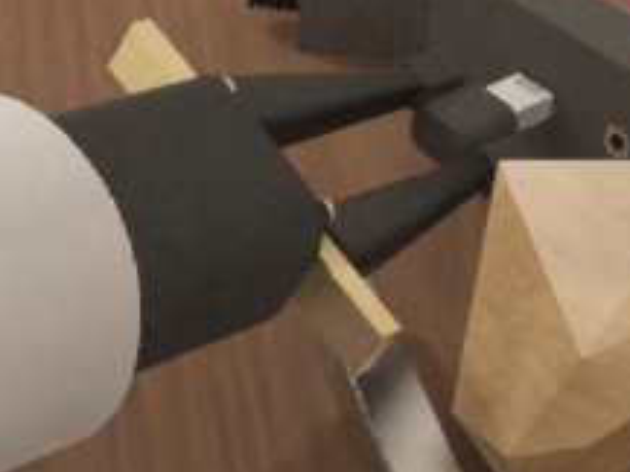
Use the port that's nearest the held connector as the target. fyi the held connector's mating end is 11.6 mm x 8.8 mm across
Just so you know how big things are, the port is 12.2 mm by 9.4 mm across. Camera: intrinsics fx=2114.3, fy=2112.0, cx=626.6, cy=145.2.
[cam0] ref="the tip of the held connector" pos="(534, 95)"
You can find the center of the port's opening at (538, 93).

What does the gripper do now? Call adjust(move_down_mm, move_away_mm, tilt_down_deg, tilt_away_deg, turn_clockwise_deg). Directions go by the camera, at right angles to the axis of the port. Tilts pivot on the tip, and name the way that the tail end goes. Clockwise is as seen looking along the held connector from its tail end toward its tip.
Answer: adjust(0.0, 0.0, 0, 0, 0)
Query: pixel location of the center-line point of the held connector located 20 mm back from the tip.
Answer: (477, 121)
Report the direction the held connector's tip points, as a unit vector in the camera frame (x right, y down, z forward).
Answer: [0.65, -0.32, 0.69]
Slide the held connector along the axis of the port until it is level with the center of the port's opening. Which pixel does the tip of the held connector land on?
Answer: (538, 93)
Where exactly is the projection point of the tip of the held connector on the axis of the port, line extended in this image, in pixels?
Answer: (534, 95)
